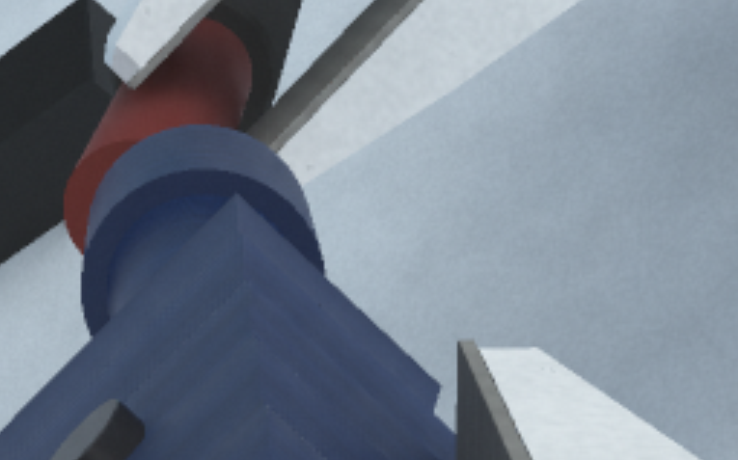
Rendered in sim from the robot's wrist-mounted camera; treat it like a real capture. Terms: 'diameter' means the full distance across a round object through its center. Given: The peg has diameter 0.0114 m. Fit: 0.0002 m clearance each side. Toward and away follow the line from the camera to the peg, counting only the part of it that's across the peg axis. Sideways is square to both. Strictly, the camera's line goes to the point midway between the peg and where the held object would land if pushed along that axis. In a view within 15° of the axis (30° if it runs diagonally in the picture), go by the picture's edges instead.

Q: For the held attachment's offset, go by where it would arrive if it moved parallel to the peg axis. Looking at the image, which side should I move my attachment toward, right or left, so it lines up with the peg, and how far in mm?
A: Left, 5.3 mm
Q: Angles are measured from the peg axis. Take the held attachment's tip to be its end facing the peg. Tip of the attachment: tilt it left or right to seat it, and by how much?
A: Right by 5°
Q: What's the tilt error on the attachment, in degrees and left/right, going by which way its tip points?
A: 5° left
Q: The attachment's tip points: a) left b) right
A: a
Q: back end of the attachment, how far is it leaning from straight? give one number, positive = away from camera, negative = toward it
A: -6°
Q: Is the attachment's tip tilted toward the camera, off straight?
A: No.
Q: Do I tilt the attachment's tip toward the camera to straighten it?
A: Yes.
